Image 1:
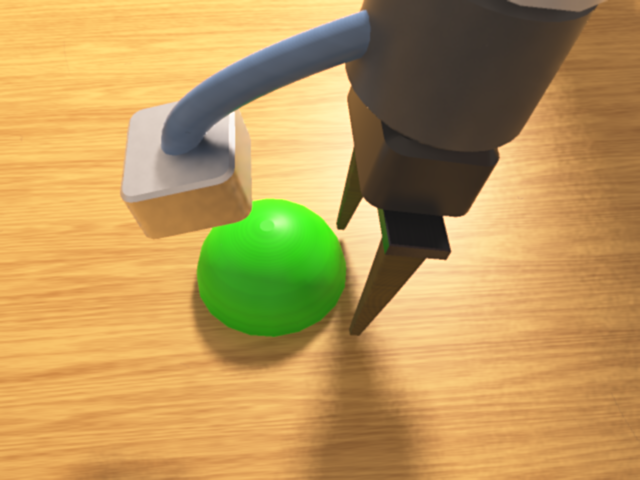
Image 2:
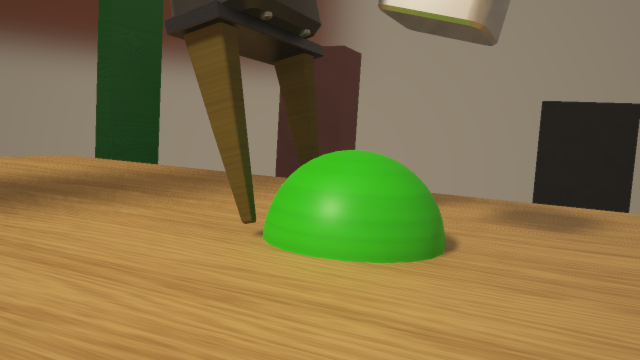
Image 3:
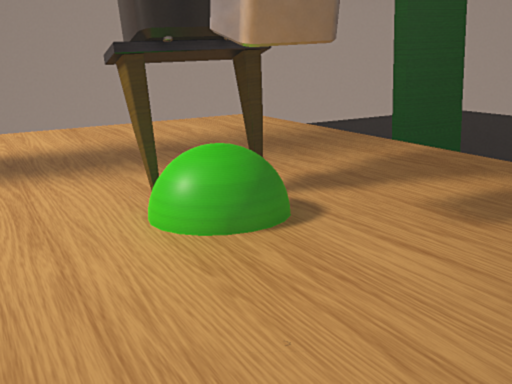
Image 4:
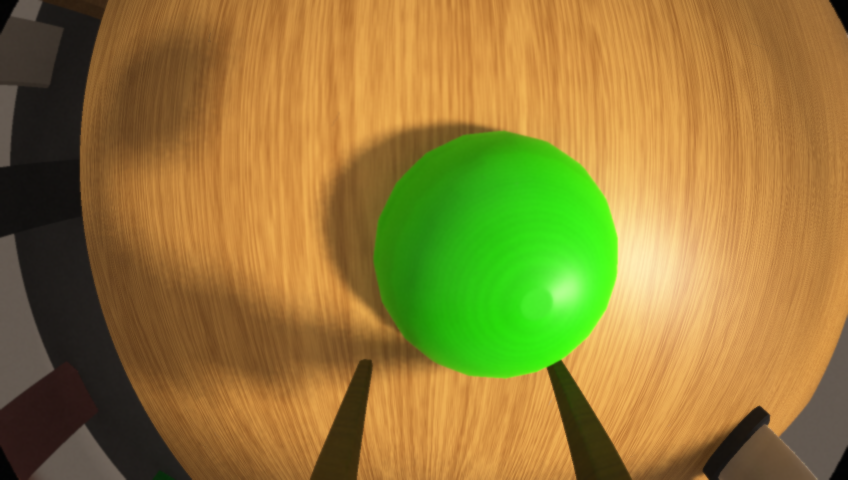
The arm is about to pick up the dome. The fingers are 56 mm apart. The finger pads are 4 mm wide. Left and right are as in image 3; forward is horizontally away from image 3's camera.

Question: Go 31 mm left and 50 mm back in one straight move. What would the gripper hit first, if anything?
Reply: The dome
